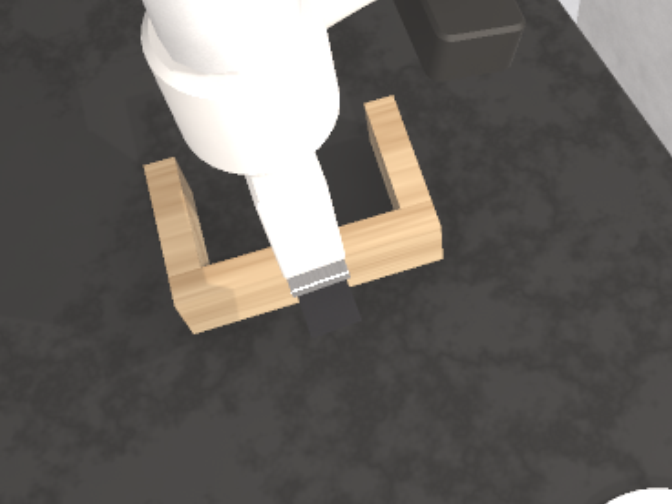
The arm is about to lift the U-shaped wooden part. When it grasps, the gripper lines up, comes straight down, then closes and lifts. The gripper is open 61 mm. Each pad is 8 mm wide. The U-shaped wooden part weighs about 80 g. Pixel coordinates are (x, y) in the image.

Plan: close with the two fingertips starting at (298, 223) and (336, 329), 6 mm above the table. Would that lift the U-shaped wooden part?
Yes.
